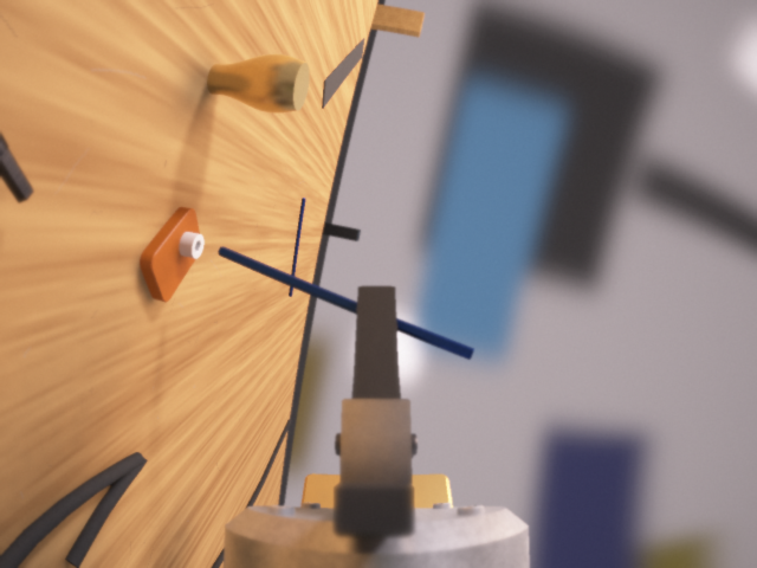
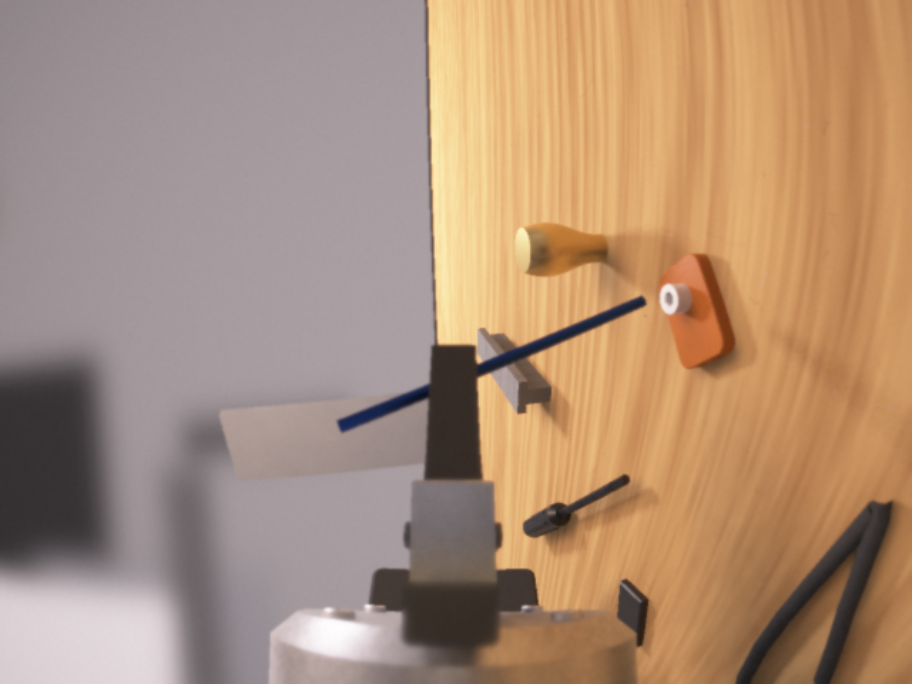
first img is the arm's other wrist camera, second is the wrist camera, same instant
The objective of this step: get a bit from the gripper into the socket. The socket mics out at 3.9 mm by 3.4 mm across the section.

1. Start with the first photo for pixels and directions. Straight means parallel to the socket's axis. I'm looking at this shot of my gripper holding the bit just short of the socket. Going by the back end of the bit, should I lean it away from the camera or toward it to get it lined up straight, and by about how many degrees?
Away from the camera, 13°
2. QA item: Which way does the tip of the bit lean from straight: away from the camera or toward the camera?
The tip leans 13° away from the camera.
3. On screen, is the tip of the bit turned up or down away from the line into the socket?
up
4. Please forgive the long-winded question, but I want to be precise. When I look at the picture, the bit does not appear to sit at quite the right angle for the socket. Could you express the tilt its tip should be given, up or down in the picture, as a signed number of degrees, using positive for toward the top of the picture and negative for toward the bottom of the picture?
-9°
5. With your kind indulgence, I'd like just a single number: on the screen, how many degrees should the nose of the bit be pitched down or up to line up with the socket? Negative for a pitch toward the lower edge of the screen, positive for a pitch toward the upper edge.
-9°
